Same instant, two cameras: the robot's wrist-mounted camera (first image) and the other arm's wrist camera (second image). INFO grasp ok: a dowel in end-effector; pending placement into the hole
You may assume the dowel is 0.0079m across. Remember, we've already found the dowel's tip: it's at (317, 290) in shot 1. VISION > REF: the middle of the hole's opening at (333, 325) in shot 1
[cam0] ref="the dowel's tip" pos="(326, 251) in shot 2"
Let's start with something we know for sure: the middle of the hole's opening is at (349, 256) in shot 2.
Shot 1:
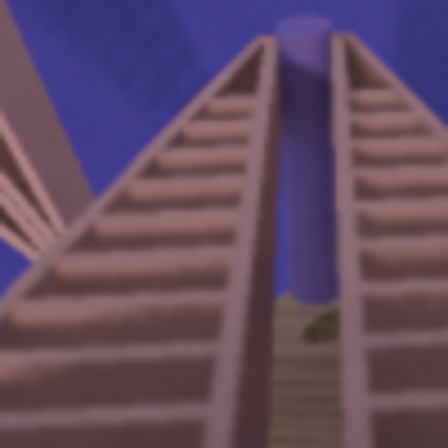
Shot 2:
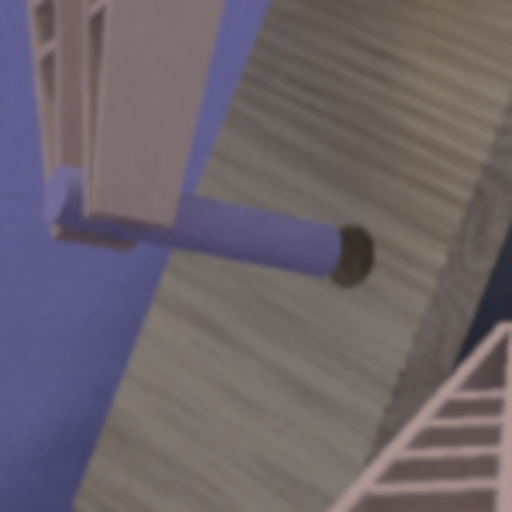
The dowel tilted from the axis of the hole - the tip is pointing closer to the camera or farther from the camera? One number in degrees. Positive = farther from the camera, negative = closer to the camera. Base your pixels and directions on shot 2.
-19
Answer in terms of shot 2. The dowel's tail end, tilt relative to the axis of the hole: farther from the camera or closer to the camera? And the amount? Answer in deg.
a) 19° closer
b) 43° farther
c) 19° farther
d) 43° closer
c
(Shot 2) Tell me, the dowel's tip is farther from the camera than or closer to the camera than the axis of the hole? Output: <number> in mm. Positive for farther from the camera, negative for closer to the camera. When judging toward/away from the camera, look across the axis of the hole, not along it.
-0.3
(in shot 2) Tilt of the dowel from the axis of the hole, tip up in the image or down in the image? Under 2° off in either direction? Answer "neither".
neither
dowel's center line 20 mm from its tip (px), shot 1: (310, 165)
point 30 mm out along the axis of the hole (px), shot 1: (260, 139)
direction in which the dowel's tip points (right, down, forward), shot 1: [0.04, 0.97, 0.26]
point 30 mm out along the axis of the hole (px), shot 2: (206, 228)
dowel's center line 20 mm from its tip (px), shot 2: (202, 225)
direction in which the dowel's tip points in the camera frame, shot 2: [0.77, 0.22, 0.60]
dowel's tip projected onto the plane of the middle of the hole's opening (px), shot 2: (351, 256)
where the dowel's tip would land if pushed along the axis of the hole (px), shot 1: (331, 325)
